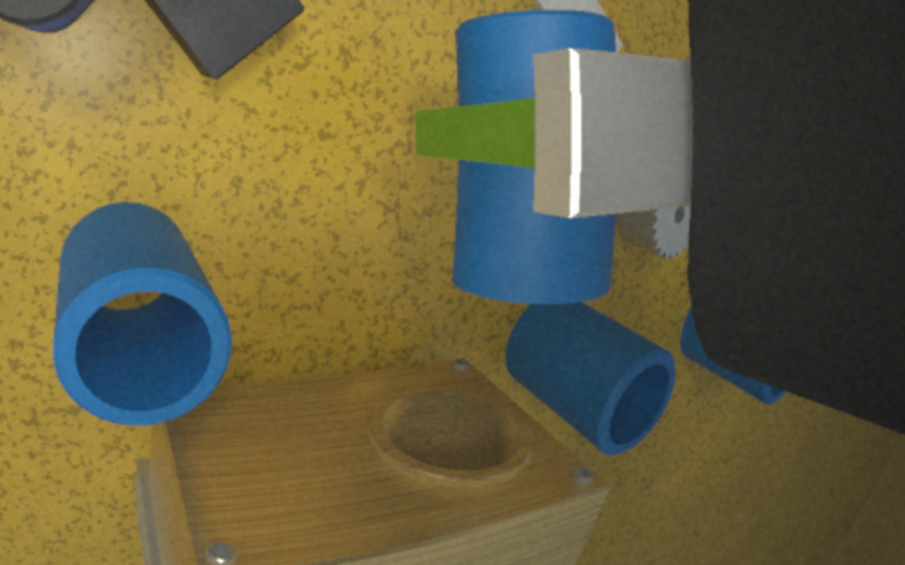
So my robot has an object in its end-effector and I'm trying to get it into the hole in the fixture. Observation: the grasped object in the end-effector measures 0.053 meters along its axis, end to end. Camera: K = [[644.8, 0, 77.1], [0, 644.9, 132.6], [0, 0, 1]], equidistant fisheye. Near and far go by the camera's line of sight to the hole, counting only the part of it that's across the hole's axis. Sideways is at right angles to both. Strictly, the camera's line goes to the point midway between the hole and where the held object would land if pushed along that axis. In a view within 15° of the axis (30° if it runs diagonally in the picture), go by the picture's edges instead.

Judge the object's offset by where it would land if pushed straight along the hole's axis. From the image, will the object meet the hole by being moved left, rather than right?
Yes
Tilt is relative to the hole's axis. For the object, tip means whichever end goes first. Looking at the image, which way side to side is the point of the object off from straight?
Right
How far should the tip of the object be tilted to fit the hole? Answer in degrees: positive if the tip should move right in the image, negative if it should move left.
-5°
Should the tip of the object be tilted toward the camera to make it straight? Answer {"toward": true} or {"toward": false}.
{"toward": false}
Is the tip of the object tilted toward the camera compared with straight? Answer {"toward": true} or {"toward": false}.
{"toward": true}
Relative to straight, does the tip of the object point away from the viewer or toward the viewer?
toward
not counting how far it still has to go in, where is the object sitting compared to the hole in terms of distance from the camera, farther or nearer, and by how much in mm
nearer, 8 mm
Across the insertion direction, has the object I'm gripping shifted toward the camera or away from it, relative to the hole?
It has shifted toward the camera.
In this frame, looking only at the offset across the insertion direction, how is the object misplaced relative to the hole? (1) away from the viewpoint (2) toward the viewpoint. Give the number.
2
